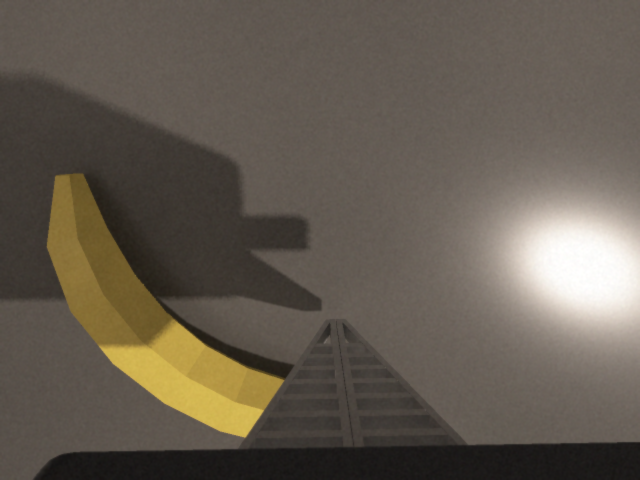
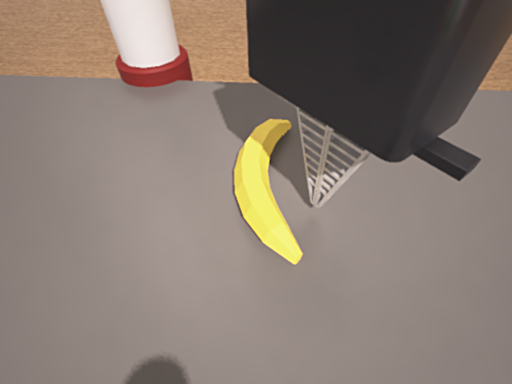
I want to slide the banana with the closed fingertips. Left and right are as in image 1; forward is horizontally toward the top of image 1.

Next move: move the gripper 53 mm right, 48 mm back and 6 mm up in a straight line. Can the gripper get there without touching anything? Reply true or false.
true
